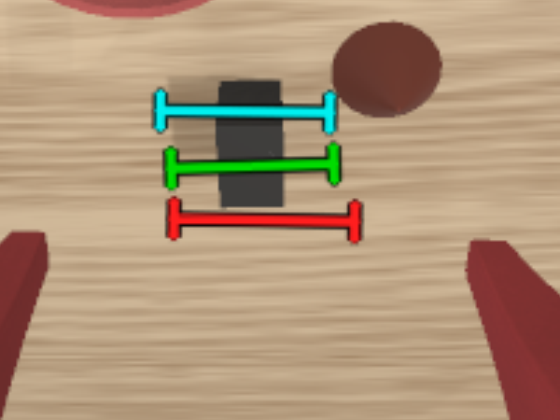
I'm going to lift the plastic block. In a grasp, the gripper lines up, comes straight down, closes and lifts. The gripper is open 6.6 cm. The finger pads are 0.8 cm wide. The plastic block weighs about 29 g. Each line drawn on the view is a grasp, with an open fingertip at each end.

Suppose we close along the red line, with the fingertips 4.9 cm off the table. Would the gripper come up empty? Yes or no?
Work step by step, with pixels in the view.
Open fingertips: [174, 218] and [354, 221]
Way in: clear.
Between the pads: nothing. They close 1.5 cm short of it.
Answer: Yes
